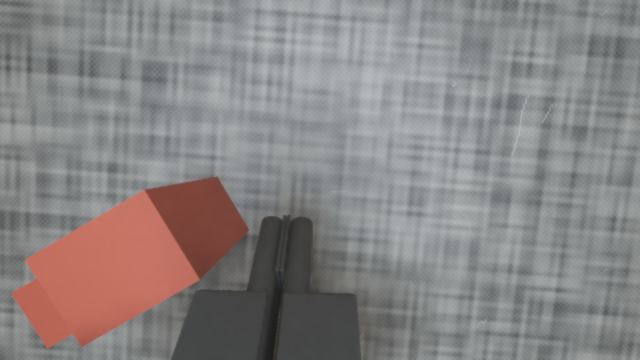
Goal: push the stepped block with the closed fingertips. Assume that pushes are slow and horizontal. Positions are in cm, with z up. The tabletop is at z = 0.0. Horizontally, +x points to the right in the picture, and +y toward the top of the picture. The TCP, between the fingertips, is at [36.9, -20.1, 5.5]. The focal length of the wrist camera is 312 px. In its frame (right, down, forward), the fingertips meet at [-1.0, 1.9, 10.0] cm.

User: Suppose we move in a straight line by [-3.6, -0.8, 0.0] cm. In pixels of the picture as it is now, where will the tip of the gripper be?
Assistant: [178, 261]

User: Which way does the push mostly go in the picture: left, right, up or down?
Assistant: left

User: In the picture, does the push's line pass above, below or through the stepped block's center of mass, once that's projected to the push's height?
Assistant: Through it

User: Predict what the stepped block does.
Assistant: It slides along with almost no turn.
